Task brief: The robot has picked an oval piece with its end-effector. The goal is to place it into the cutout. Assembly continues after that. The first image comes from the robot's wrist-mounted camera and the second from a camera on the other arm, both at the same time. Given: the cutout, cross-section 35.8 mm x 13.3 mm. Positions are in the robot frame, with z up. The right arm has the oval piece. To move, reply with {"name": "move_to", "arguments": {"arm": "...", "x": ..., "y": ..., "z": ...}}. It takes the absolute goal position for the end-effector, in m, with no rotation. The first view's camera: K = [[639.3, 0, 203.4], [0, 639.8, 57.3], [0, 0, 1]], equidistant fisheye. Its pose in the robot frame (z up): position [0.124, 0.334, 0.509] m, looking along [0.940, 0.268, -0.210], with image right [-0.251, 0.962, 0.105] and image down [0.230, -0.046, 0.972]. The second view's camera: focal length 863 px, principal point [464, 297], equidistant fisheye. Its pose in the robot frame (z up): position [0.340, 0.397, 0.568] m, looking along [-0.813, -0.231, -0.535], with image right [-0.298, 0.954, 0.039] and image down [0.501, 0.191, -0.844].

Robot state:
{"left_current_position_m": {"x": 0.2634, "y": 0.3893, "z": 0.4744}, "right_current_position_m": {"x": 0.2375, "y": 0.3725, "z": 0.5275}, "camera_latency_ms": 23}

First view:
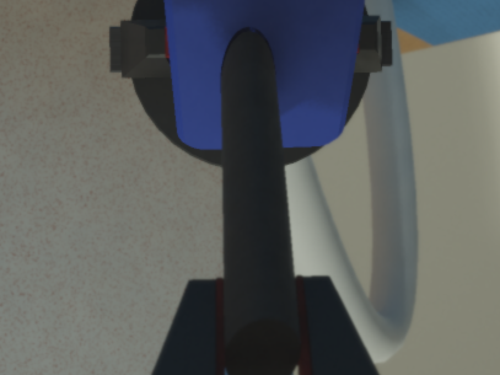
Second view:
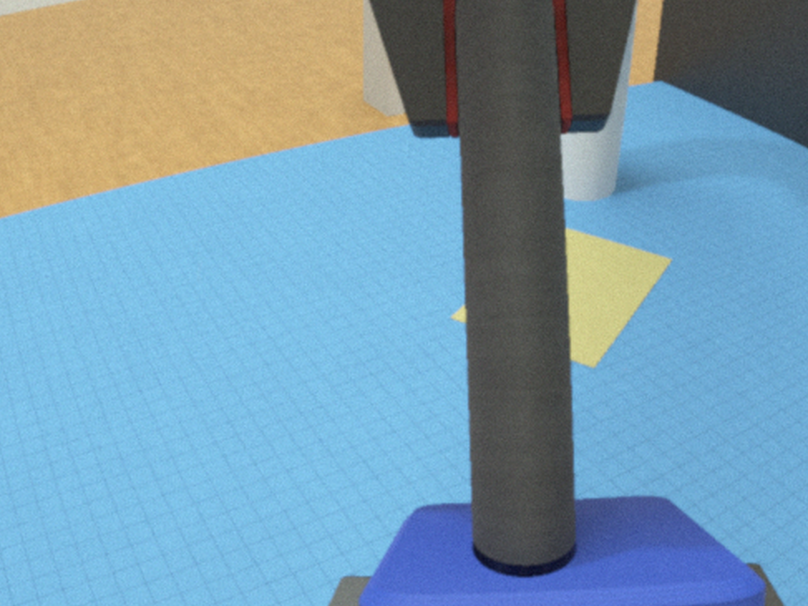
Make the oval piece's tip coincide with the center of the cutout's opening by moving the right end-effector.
{"name": "move_to", "arguments": {"arm": "right", "x": 0.2383, "y": 0.3728, "z": 0.5264}}
